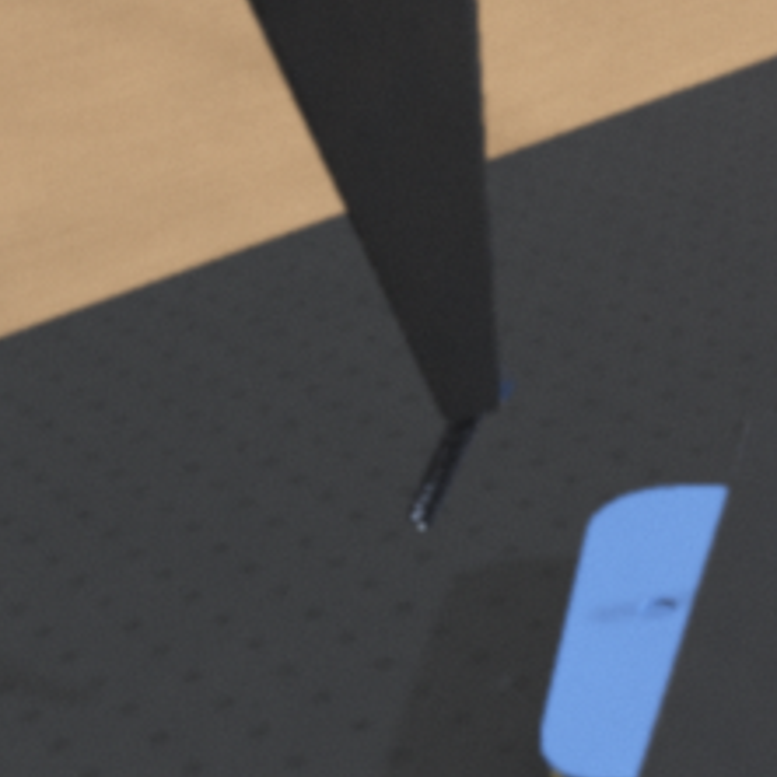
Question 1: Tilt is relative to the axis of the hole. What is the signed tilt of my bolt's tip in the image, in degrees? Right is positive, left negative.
-34°
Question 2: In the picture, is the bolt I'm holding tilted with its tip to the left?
Yes
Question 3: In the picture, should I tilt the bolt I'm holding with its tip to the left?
No
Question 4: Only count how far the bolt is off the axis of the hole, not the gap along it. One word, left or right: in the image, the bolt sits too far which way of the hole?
left
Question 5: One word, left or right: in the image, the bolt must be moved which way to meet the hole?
right
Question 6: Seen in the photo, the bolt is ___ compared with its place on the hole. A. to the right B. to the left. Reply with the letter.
B
